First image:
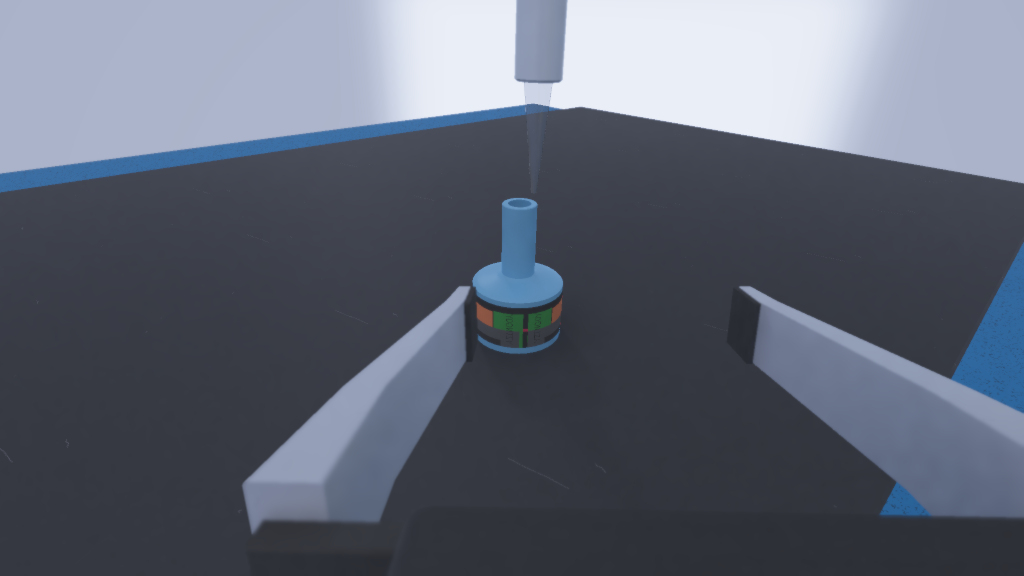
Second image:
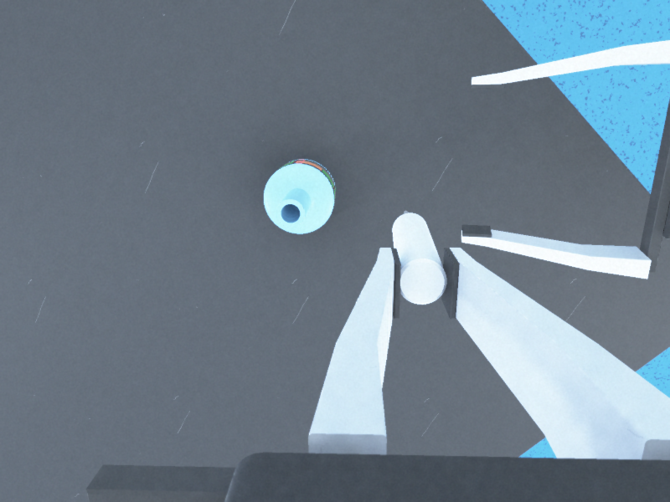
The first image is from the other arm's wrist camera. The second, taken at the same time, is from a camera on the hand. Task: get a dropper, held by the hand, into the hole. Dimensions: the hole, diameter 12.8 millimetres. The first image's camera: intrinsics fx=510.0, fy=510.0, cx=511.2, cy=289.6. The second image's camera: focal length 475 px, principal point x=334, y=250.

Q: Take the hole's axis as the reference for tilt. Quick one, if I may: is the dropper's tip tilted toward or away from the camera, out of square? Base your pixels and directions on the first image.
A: Toward

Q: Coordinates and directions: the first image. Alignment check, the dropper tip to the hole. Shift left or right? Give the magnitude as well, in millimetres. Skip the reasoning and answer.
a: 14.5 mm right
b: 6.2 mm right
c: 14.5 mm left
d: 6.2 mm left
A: d

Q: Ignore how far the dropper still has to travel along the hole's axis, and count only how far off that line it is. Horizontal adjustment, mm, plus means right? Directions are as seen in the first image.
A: -6.2 mm

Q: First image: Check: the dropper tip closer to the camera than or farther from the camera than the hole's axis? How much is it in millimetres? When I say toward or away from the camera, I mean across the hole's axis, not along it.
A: Closer, 72.5 mm

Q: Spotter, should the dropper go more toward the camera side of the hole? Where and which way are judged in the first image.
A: No
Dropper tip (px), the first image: x=533, y=192
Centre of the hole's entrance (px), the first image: x=519, y=203
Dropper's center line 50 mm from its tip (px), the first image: x=539, y=52
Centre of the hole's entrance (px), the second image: x=290, y=213
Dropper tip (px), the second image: x=405, y=212
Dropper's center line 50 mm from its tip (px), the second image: x=410, y=234
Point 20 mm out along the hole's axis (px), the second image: x=286, y=220
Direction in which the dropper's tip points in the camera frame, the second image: [0.09, -0.29, 0.95]
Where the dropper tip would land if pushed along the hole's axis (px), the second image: x=401, y=202
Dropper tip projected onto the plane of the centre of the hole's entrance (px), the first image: x=530, y=260

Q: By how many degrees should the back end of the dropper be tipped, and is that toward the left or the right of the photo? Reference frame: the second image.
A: 2.9°, toward the right.

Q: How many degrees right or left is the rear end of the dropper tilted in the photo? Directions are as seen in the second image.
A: 2.9° left.

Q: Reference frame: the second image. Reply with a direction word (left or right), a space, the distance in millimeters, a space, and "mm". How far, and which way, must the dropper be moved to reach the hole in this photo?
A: left 72.3 mm

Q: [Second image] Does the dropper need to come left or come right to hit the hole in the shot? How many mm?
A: Left, 72.3 mm
